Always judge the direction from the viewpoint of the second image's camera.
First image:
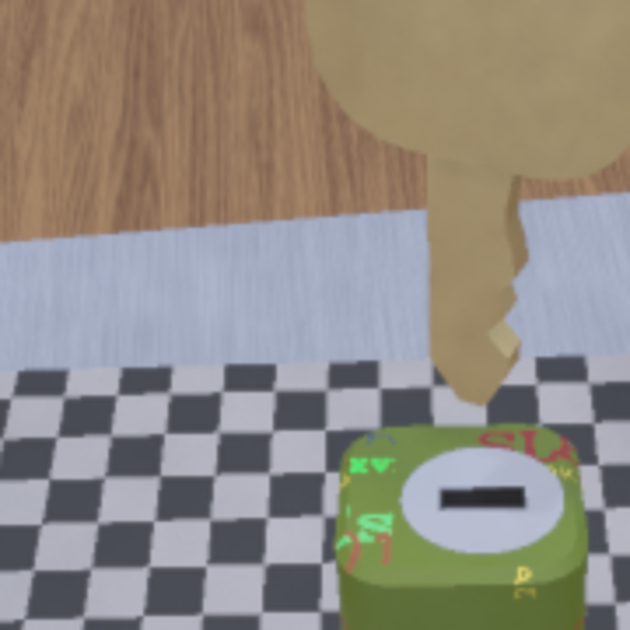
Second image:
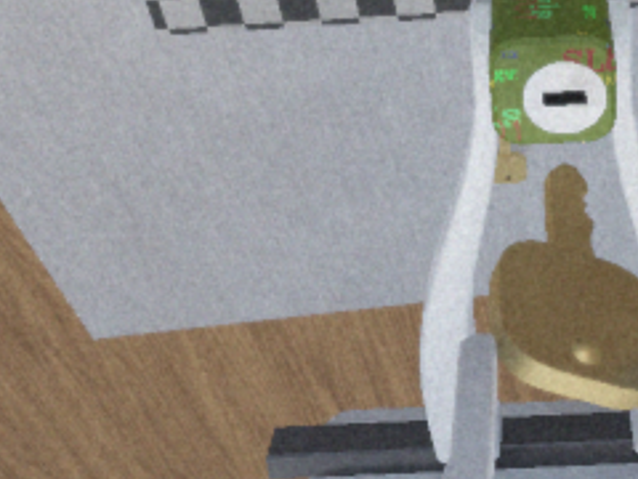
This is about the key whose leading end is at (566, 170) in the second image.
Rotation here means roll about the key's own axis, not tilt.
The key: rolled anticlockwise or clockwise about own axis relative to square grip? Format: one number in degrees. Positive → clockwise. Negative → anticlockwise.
25
